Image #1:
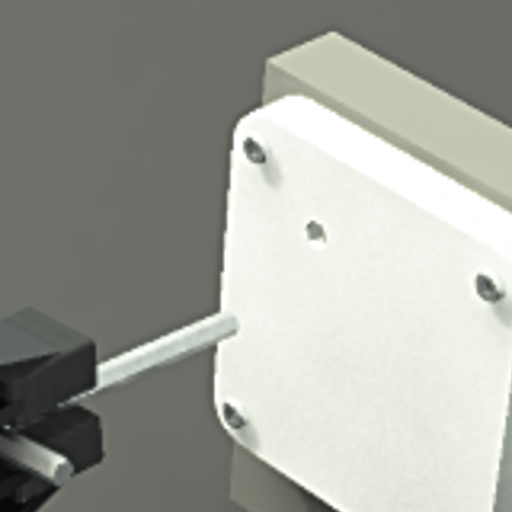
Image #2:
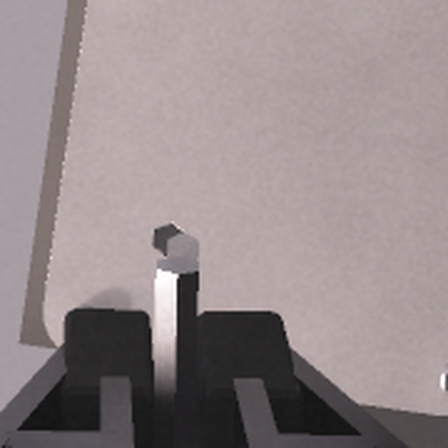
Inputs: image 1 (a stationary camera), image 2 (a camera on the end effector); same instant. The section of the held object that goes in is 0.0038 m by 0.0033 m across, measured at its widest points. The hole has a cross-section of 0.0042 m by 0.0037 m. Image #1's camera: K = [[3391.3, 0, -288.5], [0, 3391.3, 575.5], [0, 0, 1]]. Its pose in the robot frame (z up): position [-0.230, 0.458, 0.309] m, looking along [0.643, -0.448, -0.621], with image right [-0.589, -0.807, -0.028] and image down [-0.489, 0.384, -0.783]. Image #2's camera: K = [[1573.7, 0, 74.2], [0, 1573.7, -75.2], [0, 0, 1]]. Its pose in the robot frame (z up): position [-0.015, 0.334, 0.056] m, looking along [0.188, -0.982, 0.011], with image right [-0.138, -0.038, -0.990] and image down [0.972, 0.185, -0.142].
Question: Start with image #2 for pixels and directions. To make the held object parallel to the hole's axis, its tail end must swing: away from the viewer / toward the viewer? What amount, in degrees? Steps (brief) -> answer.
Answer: Tip at [183, 247]
30 mm back along its center line: [177, 370]
If it were straight, that would be at [193, 377]
The difference has a component of 8.0 px toward the viewer
At about 10.44 px/mm, that's 8.0 / 10.44 = 0.8 mm
Its tail end leans asin(0.8 / 30) = 2° that way, so its tip points away from the viewer
=> Away, 2 deg
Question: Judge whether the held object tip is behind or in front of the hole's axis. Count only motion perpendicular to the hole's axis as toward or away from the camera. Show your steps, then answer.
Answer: Image #2: tip at [183, 247], hole at [169, 239]
Image #1: tip at [231, 322], hole at [316, 234]
Let g be the gap along the axis, d the offset away from image #2's camera, and s the offset to the right in image #2
s ≈ 1.6 mm
In image #2 it looks 0.9 mm out along the axis: 0.37 g + 0.93 d - 0.01 s = 0.9
In image #1 it looks 15.5 mm out along the axis: 0.79 g + 0.53 d + 0.32 s = 15.5
Solving: g = 25.0 mm, d = -9.0 mm
=> In front
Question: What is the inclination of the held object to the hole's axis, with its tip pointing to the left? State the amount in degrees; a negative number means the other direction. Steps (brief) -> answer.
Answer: Tip at [183, 247]
30 mm back along its center line: [177, 370]
If it were straight, that would be at [193, 377]
The difference has a component of 15.2 px to the left
At about 11.23 px/mm, that's 15.2 / 11.23 = 1.4 mm
Its tail end leans asin(1.4 / 30) = 3° that way, so its tip points to the right
=> -3
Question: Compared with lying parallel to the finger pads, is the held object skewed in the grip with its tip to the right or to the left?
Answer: Right
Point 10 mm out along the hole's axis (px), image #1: [265, 258]
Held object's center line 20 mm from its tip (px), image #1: [125, 368]
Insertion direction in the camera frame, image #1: [0.81, -0.38, 0.45]
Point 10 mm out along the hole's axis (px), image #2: [171, 271]
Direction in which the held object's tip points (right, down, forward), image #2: [0.08, -0.16, 0.98]
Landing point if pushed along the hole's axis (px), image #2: [177, 168]
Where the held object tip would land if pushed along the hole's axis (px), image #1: [362, 260]
